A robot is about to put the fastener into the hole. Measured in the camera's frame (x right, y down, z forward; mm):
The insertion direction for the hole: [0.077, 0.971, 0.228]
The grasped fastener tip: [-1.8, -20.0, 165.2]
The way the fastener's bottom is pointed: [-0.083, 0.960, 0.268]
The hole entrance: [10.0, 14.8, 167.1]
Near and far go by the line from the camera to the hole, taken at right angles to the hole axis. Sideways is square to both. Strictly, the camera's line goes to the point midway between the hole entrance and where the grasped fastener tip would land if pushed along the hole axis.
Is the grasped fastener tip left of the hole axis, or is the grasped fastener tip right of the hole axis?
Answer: left
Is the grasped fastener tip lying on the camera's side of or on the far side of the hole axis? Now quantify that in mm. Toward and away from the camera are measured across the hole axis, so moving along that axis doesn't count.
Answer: 6 mm to the far side
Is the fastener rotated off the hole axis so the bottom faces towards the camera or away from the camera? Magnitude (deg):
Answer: 2 deg away
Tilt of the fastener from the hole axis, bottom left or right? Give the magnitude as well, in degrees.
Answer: 9 deg left
